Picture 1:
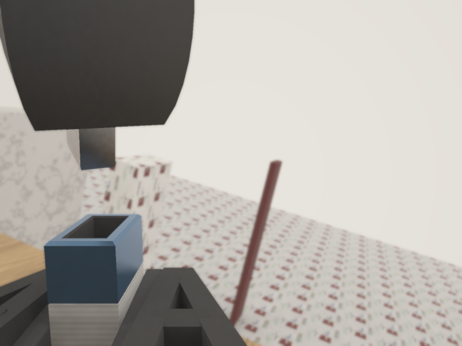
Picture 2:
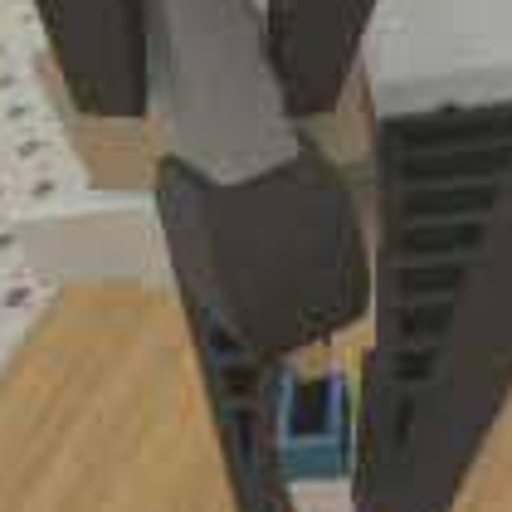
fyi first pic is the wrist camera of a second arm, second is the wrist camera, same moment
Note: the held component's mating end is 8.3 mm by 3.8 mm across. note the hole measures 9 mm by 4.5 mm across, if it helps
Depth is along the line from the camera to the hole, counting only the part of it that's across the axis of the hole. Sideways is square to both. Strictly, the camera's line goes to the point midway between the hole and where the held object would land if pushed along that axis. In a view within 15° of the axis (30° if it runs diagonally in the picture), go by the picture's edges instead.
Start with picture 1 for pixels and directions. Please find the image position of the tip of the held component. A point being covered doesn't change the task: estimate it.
(90, 156)
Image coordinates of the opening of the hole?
(98, 225)
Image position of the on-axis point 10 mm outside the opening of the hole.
(94, 143)
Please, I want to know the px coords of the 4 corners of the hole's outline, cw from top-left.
(64, 237), (93, 216), (127, 216), (105, 237)
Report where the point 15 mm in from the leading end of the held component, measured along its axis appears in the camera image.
(86, 25)
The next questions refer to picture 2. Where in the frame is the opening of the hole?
(309, 405)
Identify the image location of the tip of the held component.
(303, 364)
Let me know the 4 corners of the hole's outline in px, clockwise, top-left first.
(294, 380), (330, 377), (325, 432), (288, 434)
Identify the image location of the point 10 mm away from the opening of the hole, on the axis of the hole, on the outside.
(293, 347)
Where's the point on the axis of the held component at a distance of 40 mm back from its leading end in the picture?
(191, 34)
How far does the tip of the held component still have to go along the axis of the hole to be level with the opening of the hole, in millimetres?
8.4 mm
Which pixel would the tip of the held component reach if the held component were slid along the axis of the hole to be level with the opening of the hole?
(317, 412)
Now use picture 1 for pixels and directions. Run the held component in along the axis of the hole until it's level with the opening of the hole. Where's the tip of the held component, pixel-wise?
(93, 222)
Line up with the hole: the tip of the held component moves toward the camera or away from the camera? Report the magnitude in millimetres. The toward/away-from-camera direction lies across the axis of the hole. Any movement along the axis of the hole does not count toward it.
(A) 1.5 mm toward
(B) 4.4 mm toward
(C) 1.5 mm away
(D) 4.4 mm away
A
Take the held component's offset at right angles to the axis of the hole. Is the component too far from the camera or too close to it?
Too far from the camera, by 1.5 mm.
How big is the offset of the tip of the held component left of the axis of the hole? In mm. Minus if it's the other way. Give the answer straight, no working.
0.5
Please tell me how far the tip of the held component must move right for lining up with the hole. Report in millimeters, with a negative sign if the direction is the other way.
0.5
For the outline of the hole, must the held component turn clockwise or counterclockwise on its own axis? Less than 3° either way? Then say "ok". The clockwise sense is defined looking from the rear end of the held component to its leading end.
clockwise
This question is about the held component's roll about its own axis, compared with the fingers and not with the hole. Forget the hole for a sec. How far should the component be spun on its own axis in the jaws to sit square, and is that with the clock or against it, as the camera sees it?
19 degrees with the clock
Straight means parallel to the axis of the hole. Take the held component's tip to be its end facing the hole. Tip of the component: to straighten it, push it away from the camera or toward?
Toward
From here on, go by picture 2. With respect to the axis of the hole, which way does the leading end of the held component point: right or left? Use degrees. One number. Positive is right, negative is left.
3
